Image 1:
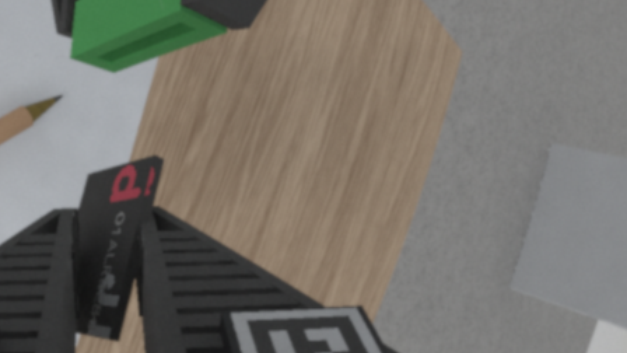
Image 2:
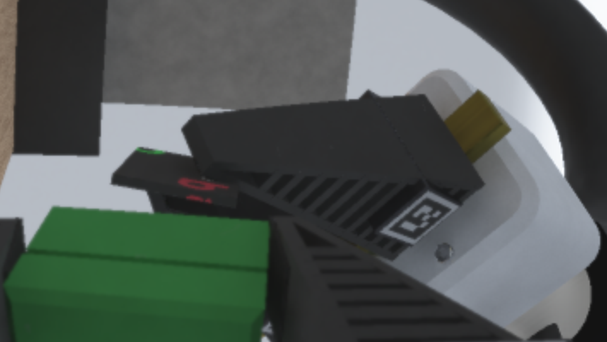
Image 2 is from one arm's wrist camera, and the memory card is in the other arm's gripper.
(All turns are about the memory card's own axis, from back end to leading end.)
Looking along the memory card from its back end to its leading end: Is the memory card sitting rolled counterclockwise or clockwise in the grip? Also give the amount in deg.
31 degrees clockwise
